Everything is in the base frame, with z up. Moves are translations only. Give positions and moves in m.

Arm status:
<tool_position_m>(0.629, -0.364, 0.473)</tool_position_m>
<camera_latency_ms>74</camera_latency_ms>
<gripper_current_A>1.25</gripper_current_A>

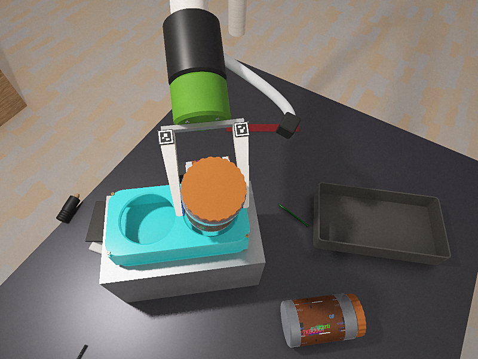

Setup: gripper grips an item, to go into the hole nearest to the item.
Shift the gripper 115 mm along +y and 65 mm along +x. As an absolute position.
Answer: (0.694, -0.249, 0.473)
